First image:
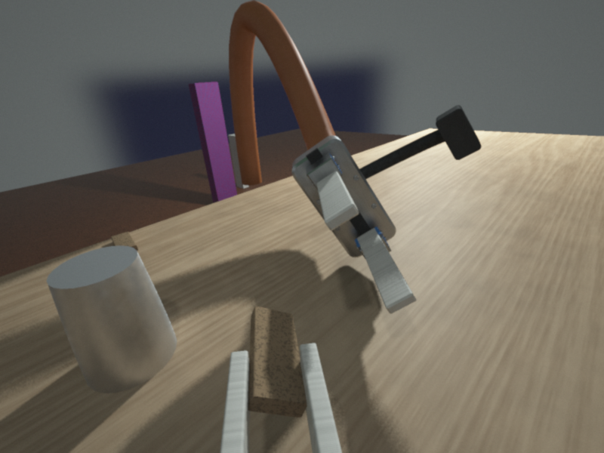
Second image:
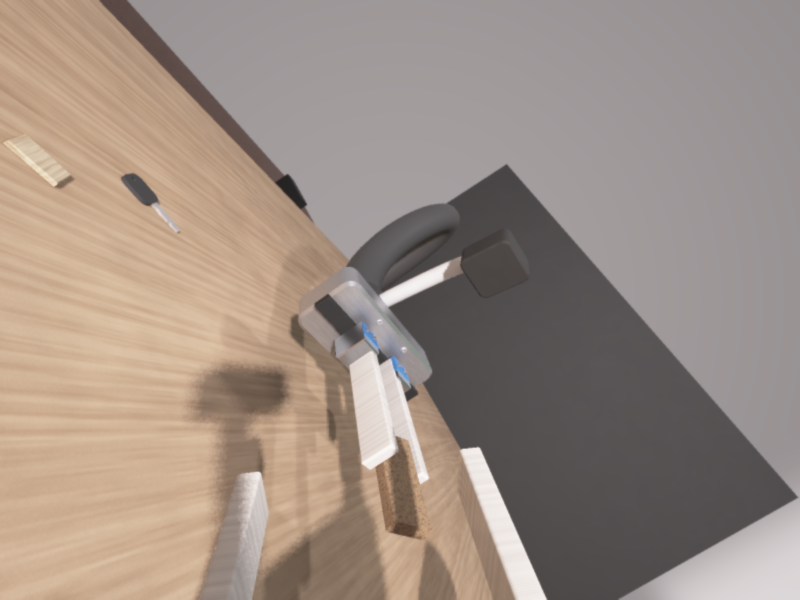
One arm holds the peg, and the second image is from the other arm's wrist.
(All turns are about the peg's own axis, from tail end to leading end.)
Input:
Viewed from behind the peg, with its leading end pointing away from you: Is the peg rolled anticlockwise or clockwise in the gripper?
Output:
clockwise
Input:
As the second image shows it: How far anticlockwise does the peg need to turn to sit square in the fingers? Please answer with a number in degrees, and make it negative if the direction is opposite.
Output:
-22
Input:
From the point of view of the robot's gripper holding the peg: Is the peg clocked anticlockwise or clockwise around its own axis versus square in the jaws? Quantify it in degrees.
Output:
clockwise, 22°
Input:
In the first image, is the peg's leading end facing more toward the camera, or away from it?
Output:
away
